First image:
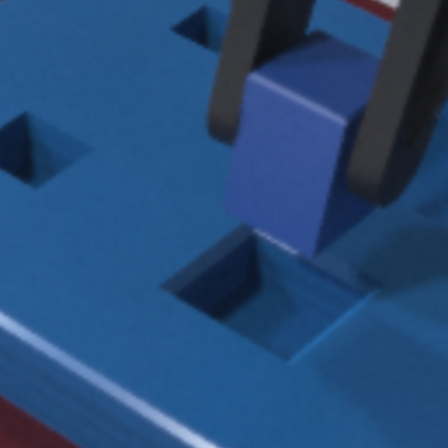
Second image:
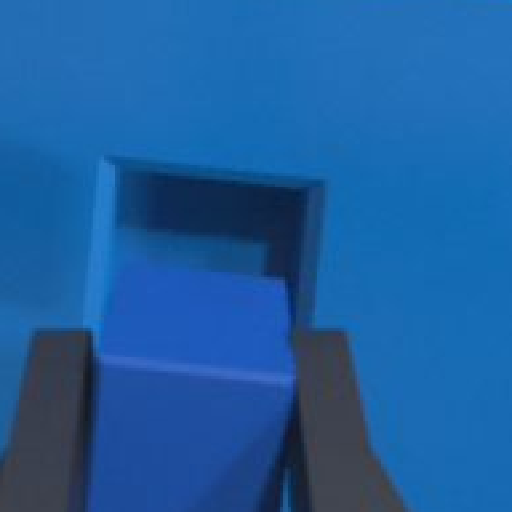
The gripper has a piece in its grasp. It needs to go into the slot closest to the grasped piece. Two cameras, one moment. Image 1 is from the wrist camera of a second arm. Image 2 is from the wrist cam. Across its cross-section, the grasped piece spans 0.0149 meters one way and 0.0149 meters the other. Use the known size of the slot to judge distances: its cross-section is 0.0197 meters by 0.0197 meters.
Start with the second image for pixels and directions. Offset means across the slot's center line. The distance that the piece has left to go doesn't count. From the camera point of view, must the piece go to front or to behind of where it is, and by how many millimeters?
To front, 2.3 mm

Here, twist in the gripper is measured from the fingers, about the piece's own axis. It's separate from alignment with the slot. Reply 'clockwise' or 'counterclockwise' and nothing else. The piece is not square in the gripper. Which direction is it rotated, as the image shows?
clockwise

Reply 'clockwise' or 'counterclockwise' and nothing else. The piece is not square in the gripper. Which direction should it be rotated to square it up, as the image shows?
counterclockwise

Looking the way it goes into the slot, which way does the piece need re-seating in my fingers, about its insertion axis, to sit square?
Counterclockwise
